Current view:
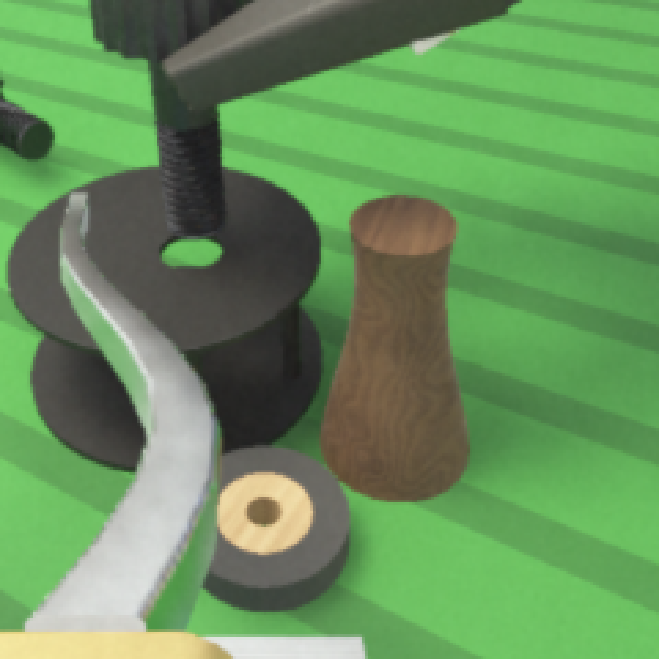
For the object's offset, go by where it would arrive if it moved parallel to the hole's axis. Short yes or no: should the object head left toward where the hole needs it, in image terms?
Yes

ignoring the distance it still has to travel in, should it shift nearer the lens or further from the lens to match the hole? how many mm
nearer the lens, 2.1 mm
